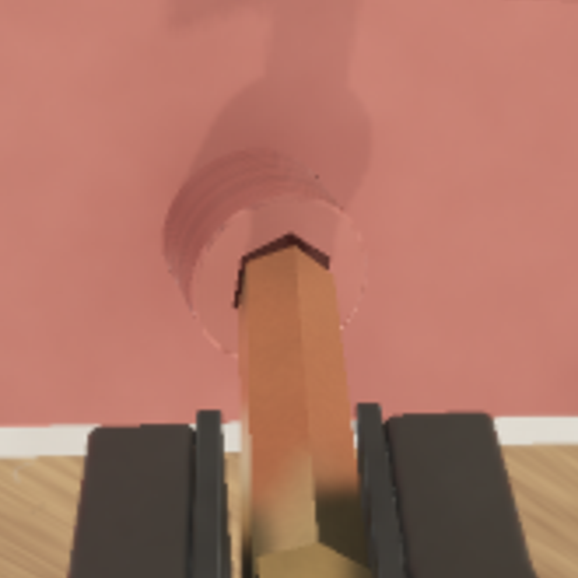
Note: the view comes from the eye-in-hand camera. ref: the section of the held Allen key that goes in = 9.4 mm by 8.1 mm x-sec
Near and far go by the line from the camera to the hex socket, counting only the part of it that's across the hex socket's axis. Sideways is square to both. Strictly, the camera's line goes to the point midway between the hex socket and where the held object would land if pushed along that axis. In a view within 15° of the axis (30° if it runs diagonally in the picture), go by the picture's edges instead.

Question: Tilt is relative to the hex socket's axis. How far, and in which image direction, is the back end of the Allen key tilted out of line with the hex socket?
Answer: 14° to the left

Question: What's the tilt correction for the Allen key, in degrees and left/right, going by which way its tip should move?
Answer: 14° left

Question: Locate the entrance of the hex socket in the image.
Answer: [281, 282]

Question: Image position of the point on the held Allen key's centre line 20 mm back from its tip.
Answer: [293, 412]

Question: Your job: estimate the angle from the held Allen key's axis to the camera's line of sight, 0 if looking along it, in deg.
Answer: 29°

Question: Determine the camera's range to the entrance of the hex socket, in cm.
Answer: 15.6 cm

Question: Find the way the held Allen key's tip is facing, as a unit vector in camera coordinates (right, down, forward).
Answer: [0.04, -0.28, 0.96]

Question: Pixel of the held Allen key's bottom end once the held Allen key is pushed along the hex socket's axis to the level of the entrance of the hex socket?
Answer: [281, 282]
